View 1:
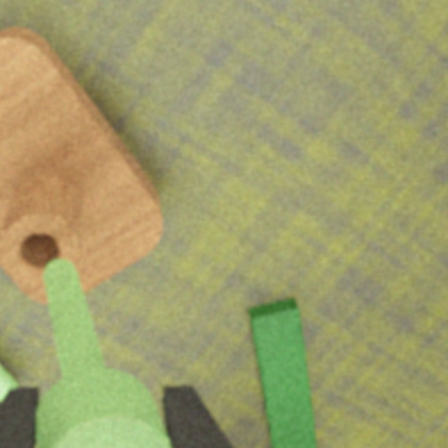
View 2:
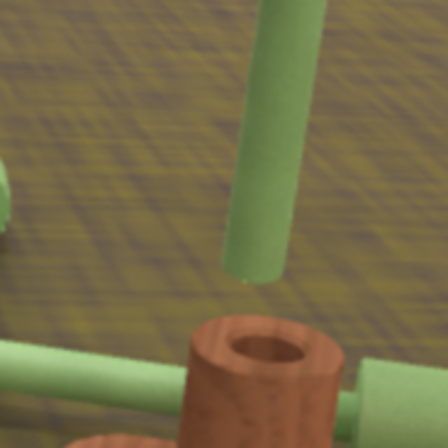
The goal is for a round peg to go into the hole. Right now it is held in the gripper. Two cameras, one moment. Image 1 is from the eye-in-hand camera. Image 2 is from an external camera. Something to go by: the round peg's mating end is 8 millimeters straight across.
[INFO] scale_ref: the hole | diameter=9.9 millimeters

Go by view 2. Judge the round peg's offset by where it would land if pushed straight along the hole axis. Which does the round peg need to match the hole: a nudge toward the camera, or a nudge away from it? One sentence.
It needs a nudge away from the camera.
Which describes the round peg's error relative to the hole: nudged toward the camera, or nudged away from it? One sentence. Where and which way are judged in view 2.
It's nudged toward the camera.
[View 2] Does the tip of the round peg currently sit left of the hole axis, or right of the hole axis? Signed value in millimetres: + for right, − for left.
-3.4
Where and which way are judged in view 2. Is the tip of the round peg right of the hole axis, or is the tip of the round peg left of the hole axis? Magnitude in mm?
Left, 3.4 mm
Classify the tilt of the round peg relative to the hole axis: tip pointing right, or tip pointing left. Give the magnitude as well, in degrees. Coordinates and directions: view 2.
Left, 1°
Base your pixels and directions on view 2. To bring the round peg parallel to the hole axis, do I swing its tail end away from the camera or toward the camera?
Away
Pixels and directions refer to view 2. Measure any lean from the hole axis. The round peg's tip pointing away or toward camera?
away
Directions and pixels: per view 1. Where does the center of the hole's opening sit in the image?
[40, 251]
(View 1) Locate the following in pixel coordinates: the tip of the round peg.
[60, 275]
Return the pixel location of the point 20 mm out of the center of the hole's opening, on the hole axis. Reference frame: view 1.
[34, 290]
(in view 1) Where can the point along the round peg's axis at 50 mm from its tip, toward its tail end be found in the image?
[85, 376]
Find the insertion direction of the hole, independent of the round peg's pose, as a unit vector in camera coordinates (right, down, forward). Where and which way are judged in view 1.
[-0.01, -0.49, 0.87]
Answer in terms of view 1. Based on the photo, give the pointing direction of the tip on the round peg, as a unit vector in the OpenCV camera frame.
[-0.14, -0.39, 0.91]
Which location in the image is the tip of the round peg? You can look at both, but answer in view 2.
[252, 267]
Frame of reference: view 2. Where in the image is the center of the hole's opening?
[267, 344]
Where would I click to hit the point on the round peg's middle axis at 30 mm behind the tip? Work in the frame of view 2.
[284, 54]
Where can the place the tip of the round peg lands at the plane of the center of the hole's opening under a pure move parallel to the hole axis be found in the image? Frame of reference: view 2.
[240, 353]
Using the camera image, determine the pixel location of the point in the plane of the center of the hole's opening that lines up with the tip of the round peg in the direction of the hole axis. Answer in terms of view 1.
[62, 252]
